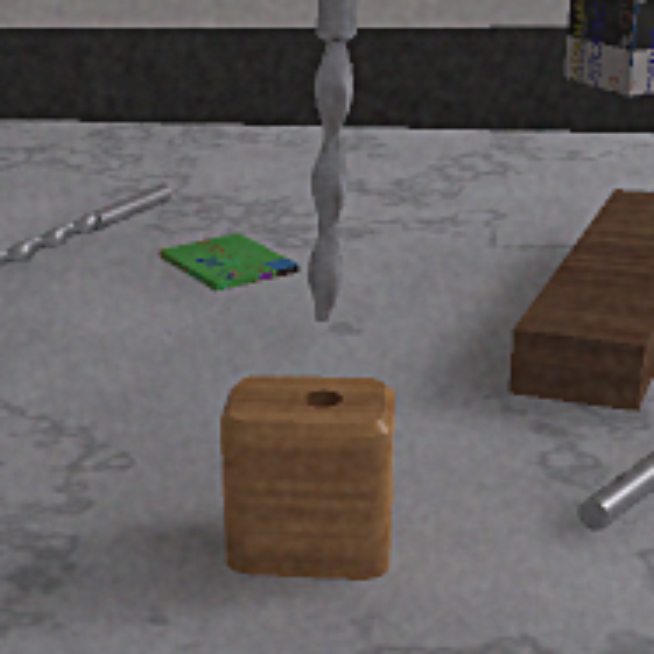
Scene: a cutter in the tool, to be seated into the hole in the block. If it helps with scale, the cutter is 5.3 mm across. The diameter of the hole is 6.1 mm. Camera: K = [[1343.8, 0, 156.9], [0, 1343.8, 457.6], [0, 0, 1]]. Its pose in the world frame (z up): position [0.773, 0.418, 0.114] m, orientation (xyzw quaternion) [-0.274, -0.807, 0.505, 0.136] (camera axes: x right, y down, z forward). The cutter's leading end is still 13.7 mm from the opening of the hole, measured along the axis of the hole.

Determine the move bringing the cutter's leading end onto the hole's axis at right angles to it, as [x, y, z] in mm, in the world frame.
[-0.1, -0.2, 0.0]

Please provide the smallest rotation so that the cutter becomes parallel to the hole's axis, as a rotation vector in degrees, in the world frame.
[2, 2, 0]

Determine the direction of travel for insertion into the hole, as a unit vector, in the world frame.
[0.00, 0.00, -1.00]

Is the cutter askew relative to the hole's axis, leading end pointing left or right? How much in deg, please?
left, 3°

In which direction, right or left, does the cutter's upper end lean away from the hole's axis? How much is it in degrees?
right, 3°

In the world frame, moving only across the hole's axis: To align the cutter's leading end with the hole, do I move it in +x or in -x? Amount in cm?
-x, 0.01 cm
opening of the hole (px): (322, 398)
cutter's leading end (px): (322, 316)
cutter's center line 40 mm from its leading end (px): (336, 41)
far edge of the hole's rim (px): (322, 390)
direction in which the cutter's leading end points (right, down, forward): [0.01, 0.89, 0.46]
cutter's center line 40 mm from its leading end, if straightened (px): (322, 41)
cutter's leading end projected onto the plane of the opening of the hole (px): (323, 399)
